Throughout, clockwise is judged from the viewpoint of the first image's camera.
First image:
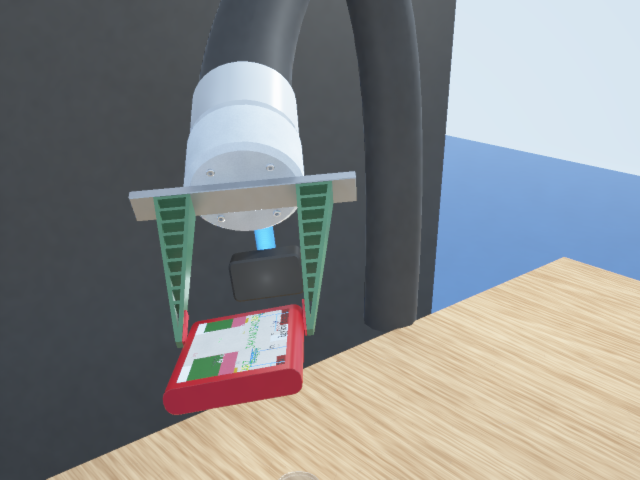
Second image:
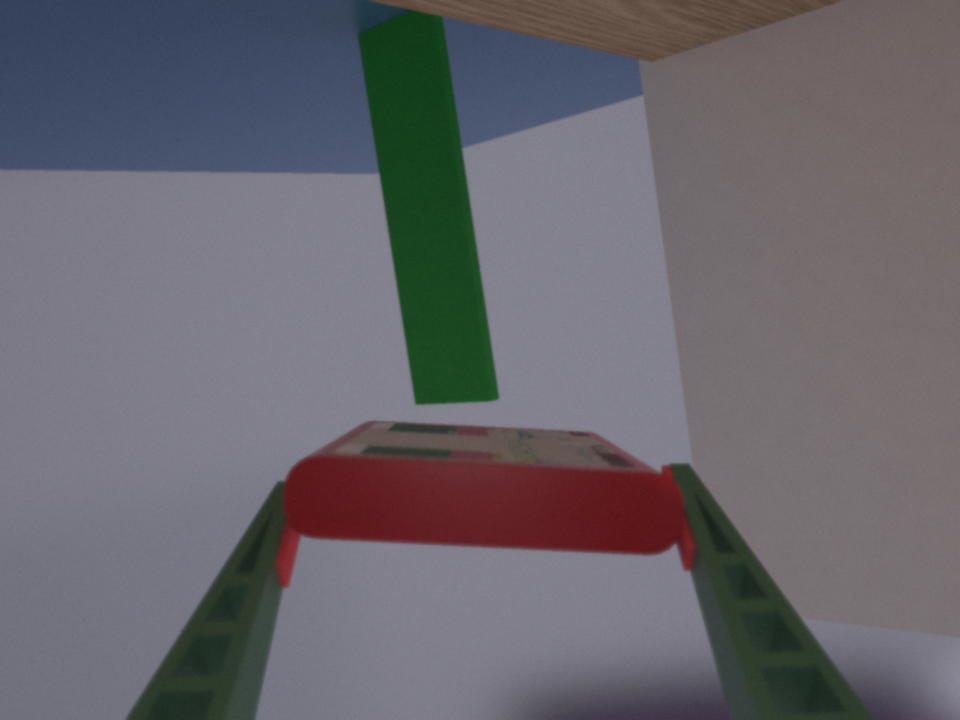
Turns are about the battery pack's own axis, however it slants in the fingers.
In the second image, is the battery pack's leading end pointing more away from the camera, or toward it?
away
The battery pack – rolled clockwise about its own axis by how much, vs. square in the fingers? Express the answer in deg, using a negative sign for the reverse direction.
-6
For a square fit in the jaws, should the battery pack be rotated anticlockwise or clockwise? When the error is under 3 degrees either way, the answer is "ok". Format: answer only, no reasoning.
clockwise
